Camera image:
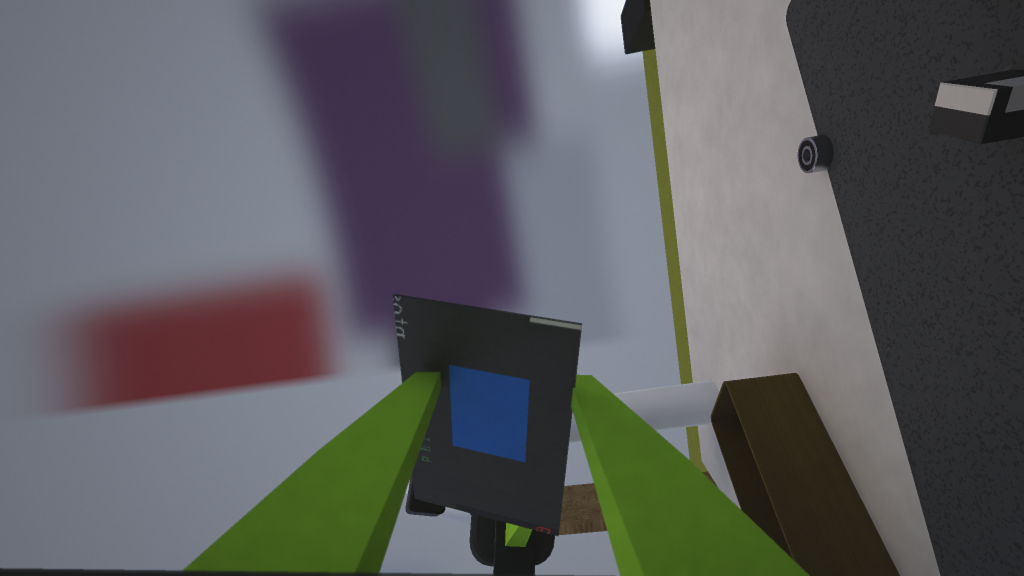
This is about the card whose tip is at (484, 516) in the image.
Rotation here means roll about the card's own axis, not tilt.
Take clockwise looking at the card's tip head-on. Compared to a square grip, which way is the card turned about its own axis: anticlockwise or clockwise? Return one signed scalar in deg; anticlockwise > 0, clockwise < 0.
15

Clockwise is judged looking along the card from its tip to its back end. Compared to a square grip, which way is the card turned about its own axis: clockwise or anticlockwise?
Anticlockwise
